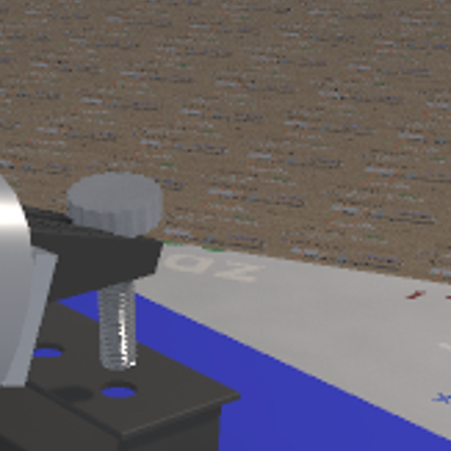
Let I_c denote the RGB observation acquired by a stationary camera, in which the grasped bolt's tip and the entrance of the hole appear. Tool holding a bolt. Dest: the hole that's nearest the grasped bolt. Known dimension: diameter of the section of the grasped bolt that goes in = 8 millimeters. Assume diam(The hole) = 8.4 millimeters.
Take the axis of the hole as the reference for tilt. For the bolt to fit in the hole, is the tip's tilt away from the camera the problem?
Yes
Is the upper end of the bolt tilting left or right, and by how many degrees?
Left, 3 degrees
